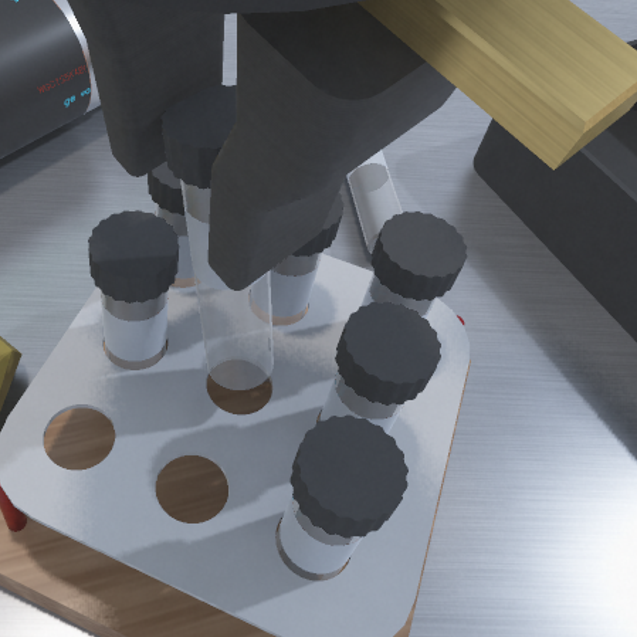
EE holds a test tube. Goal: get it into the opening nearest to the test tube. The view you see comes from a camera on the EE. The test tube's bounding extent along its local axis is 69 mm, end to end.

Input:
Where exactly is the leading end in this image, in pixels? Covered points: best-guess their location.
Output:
x=240, y=365

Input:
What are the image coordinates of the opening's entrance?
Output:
x=239, y=384

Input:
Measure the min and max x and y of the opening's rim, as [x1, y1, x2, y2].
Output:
[206, 355, 272, 414]

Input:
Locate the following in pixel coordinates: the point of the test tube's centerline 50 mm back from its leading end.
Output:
x=225, y=201

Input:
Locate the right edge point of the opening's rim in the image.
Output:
x=272, y=391

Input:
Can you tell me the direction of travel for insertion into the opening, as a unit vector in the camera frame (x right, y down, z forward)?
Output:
[-0.07, 0.64, 0.77]

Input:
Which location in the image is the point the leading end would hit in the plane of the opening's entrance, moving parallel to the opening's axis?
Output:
x=236, y=387

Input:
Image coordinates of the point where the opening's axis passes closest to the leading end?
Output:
x=243, y=362

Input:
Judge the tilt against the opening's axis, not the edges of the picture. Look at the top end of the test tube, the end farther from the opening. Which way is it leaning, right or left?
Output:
Left

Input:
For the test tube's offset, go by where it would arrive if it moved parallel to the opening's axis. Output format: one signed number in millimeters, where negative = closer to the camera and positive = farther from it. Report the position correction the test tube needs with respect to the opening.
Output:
0.9

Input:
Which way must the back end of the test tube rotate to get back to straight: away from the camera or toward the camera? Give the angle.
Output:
Toward the camera, 4°

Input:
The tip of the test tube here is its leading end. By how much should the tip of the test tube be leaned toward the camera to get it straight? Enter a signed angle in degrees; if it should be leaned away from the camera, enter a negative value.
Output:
-4°
